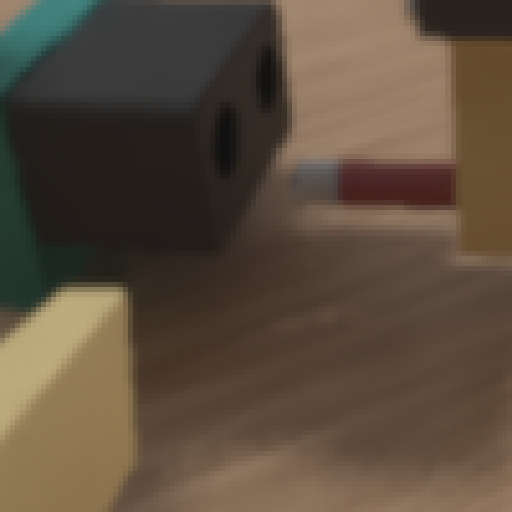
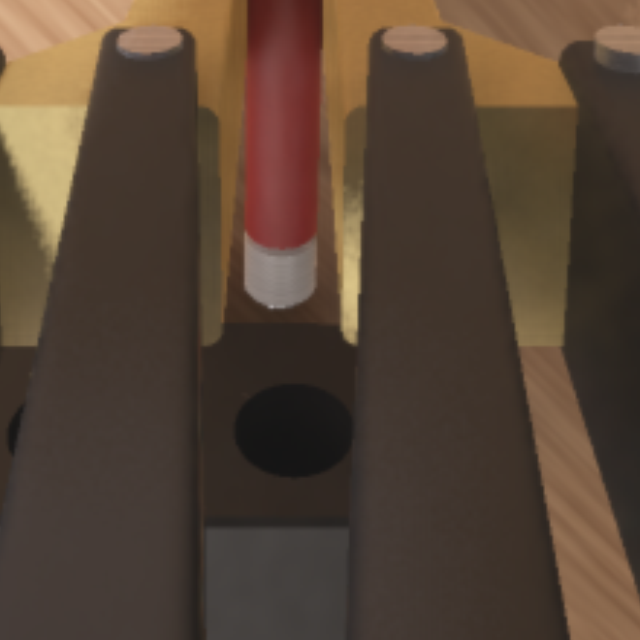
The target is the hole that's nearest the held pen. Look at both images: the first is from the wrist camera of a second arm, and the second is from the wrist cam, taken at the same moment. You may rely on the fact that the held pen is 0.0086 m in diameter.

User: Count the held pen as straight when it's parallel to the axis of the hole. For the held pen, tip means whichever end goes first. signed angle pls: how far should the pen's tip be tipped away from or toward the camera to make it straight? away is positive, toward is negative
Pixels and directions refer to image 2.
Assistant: -2°

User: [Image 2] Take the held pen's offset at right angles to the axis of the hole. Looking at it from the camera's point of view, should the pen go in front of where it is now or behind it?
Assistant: front

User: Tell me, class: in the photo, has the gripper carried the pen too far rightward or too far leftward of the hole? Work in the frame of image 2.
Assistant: It has carried it too far leftward.

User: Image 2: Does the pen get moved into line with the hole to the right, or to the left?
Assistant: right
